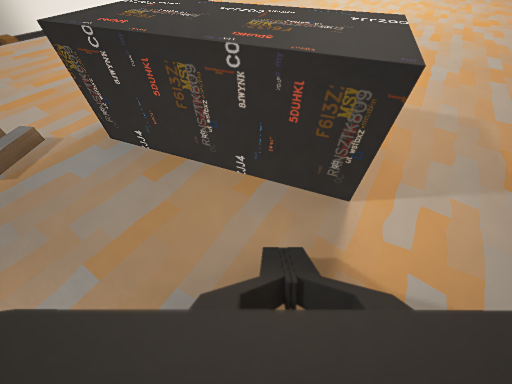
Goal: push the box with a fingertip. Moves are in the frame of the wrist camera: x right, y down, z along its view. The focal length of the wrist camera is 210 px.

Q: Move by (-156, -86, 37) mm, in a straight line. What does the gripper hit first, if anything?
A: Nothing

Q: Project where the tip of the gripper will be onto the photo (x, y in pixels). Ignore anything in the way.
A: (34, 107)
